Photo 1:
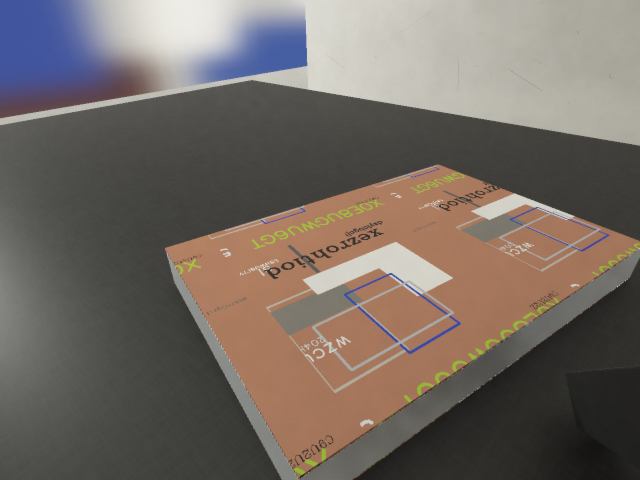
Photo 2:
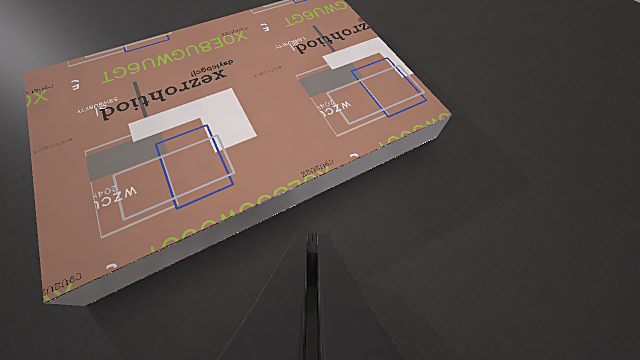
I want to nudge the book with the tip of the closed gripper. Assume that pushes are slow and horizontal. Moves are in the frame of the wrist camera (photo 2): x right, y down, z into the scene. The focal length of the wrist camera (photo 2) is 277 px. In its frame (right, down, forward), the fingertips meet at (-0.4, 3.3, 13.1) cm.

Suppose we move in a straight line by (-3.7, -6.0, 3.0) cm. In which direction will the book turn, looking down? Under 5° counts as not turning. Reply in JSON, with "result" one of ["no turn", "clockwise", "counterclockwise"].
{"result": "no turn"}

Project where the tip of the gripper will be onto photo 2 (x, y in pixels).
(250, 133)

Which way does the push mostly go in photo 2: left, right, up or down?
up

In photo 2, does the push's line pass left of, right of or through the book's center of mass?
Through it

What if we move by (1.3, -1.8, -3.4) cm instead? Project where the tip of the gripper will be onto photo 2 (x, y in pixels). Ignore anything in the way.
(345, 221)
